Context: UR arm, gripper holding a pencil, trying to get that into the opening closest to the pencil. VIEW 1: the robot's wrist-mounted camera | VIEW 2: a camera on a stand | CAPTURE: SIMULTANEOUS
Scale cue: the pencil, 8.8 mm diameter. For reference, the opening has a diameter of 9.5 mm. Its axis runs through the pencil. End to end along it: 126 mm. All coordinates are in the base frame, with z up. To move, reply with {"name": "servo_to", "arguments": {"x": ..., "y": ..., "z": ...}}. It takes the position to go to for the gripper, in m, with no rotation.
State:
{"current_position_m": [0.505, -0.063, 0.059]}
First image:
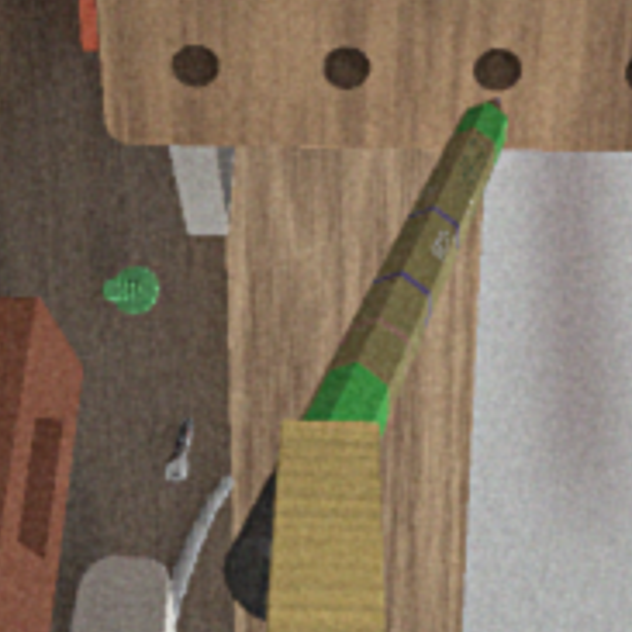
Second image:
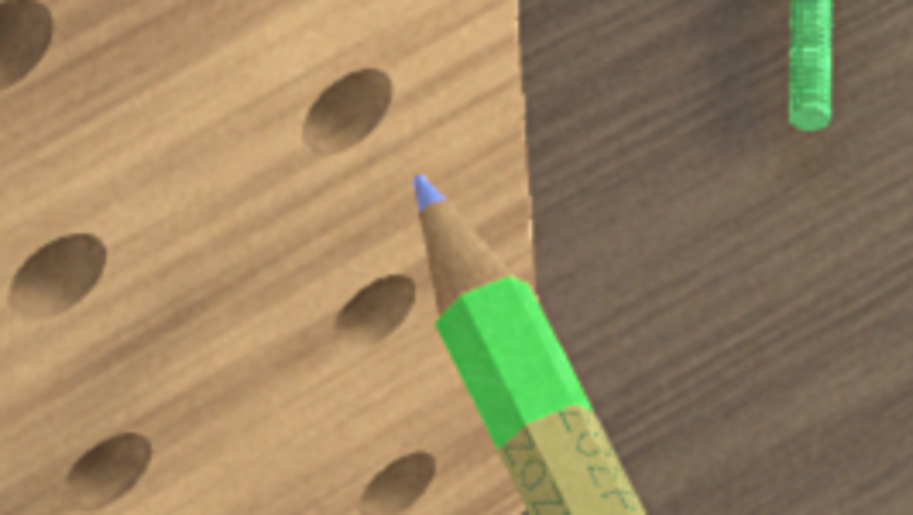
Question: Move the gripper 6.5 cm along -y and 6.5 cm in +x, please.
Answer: {"name": "servo_to", "arguments": {"x": 0.570, "y": -0.128, "z": 0.059}}
